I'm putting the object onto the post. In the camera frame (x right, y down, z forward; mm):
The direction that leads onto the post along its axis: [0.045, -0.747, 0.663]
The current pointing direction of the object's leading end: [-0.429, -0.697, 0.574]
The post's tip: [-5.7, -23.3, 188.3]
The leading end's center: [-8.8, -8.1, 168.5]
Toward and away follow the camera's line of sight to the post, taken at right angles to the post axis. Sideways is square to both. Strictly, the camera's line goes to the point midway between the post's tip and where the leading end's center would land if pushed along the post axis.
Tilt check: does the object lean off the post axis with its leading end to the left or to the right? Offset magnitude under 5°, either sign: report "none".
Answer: Left
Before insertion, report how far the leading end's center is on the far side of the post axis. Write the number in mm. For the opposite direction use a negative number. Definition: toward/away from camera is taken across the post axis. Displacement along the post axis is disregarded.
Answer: -4.6
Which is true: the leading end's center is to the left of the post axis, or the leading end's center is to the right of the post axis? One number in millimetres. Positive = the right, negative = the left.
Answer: -2.5
